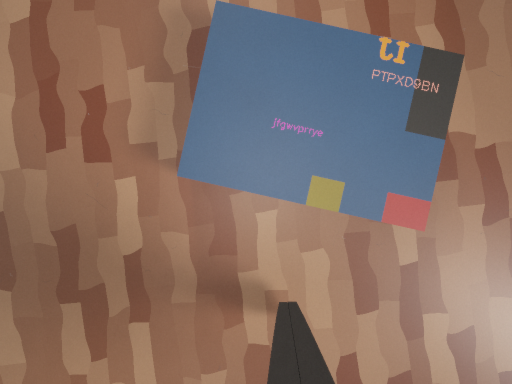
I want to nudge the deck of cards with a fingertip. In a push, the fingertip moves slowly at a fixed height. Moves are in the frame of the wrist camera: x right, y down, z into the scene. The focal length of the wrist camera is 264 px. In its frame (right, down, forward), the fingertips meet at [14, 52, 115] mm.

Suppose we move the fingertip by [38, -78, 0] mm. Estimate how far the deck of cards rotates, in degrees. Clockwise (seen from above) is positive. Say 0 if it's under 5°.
-35
